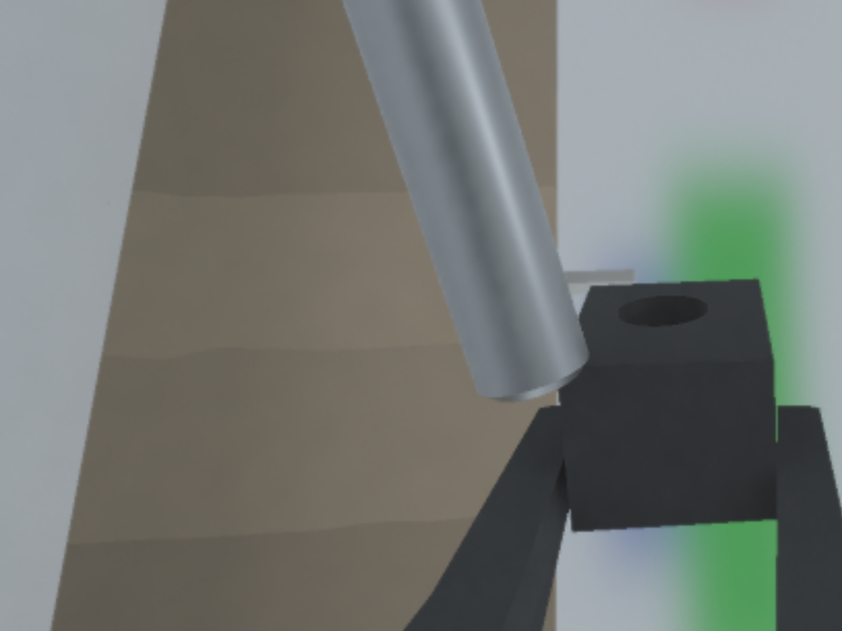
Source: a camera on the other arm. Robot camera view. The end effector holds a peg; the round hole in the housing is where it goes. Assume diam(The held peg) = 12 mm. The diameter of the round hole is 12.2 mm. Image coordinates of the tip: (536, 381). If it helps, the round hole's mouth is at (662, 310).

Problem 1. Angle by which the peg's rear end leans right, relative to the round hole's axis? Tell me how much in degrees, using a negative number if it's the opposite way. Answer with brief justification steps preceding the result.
Tip at (536, 381)
30 mm back along its center line: (446, 103)
If it were straight, that would be at (507, 95)
The difference has a component of 63.6 px left
At about 10.75 px/mm, that's 63.6 / 10.75 = 5.9 mm
Its rear end leans asin(5.9 / 30) = 11° that way, so its tip points right
=> -11
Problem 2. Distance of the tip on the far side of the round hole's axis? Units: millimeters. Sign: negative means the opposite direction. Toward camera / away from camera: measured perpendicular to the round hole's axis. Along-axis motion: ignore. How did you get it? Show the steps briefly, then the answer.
Tip at (536, 381), round hole at (662, 310)
Gap along the axis ≈ 1.1 mm
Pushed straight in, it lands at (537, 391)
Its miss has a component of 68.0 px to the near side
Scale that way ≈ 3.06 px/mm
Offset = 68.0 / 3.06 = 22.2 mm
=> -22.2
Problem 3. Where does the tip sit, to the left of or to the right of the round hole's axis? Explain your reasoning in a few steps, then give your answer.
Tip at (536, 381), round hole at (662, 310)
Gap along the axis ≈ 1.1 mm
Pushed straight in, it lands at (537, 391)
Its miss has a component of 129.4 px left
Scale that way ≈ 8.52 px/mm
Offset = 129.4 / 8.52 = 15.2 mm
=> left
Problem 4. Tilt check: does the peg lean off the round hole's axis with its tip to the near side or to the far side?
near side
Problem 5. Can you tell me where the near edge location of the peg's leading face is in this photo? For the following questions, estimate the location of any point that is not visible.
(533, 397)
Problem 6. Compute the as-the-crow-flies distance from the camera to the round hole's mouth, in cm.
12.0 cm
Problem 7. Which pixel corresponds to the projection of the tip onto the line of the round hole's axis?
(662, 302)
